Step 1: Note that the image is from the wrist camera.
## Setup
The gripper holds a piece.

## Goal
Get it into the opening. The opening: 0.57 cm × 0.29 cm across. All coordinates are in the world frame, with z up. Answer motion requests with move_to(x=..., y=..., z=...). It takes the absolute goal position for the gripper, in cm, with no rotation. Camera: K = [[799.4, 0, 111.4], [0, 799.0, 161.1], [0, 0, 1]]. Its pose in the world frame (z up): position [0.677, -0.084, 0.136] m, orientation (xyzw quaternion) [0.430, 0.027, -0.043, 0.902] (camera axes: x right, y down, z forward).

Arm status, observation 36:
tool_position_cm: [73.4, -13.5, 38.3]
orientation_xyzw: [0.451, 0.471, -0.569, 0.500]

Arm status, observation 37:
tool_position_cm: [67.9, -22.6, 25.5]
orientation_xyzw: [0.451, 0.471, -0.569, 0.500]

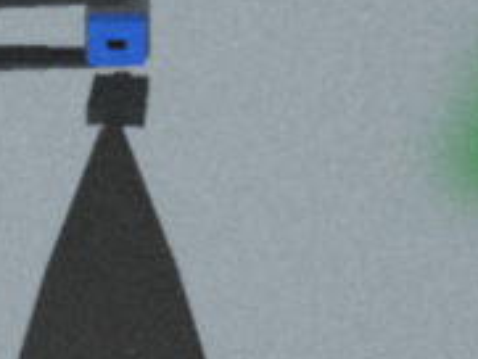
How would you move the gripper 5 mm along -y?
move_to(x=67.9, y=-23.1, z=25.5)
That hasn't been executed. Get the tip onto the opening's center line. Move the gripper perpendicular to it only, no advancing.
move_to(x=67.6, y=-22.6, z=25.6)
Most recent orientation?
[0.451, 0.471, -0.569, 0.500]
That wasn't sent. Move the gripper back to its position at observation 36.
move_to(x=73.4, y=-13.5, z=38.3)
